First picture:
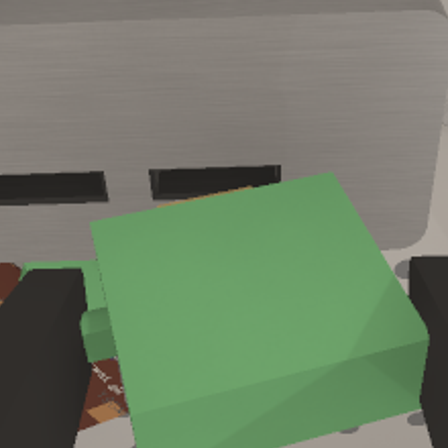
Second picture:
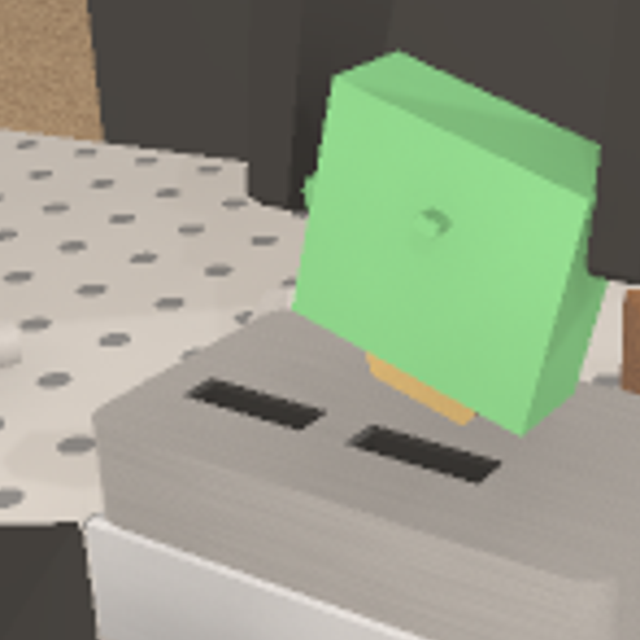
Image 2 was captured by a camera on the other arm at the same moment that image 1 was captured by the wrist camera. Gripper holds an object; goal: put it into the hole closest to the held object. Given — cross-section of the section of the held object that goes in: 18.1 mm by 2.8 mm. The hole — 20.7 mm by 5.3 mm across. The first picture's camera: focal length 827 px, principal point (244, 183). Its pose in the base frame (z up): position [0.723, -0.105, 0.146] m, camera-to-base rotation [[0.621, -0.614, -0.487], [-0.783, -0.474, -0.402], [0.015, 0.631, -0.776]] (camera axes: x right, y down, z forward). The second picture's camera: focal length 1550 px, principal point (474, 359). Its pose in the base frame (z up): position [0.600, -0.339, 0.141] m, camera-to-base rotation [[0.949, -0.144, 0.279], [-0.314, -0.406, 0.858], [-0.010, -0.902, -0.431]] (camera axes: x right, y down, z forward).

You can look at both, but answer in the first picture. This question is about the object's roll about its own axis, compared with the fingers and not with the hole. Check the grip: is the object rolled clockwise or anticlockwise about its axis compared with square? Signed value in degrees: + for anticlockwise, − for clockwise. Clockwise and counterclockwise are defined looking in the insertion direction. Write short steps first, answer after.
Across its tip, its midline runs from (158, 211) to (250, 191)
Square in the fingers, that would run from (158, 211) to (250, 191)
So it's rolled about 0°
=> 0
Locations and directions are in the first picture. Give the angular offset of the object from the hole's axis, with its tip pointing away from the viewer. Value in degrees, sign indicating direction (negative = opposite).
+1
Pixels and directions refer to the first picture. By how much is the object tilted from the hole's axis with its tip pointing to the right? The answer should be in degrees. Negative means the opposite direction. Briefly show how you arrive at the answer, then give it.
Tip at (205, 201)
30 mm back along its center line: (258, 338)
If it were straight, that would be at (200, 346)
The difference has a component of 58.2 px to the right
At about 7.46 px/mm, that's 58.2 / 7.46 = 7.8 mm
Its tail end leans asin(7.8 / 30) = 15° that way, so its tip points to the left
=> -15
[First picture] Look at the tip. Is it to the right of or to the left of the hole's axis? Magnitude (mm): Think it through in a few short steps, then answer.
Tip at (205, 201), hole at (215, 183)
Gap along the axis ≈ 7.3 mm
Pushed straight in, it lands at (206, 173)
Its miss has a component of 10.0 px to the left
Scale that way ≈ 5.91 px/mm
Offset = 10.0 / 5.91 = 1.7 mm
=> left, 1.7 mm
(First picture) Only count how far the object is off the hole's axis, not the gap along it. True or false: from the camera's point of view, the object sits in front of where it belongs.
True
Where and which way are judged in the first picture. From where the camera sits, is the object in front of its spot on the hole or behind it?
in front
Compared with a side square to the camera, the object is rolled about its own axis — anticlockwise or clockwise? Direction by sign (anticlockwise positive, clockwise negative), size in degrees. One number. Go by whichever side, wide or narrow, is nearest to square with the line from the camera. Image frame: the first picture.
-13
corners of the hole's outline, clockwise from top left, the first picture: (153, 173), (276, 168), (276, 192), (156, 197)
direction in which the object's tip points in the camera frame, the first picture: [-0.28, -0.60, 0.75]
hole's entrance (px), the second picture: (422, 453)
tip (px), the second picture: (421, 396)
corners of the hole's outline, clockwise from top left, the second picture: (351, 443), (372, 427), (496, 463), (476, 480)
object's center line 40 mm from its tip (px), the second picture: (483, 137)
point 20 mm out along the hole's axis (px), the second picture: (419, 320)
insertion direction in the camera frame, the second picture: [0.01, 0.90, 0.43]
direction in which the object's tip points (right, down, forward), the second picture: [-0.21, 0.82, 0.54]
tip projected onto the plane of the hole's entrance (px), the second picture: (422, 443)
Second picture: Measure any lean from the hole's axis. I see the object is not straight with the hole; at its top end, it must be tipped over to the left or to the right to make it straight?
It must be tipped to the left.
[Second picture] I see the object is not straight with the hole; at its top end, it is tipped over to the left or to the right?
It is tipped to the right.
